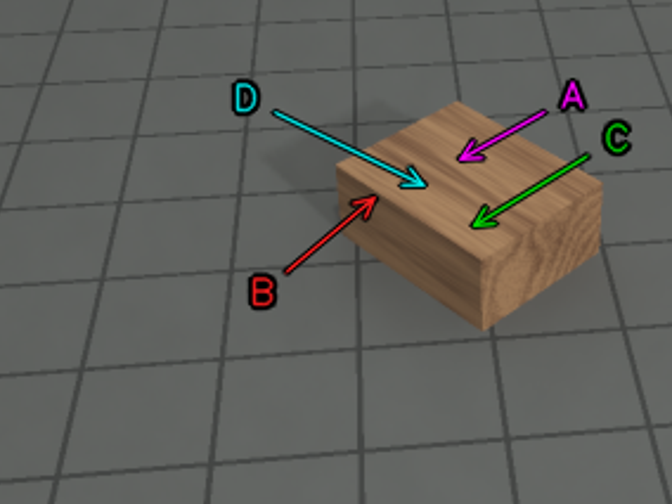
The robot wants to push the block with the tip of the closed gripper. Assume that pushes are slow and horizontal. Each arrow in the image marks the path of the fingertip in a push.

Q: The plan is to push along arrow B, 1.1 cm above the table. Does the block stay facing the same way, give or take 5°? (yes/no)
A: no
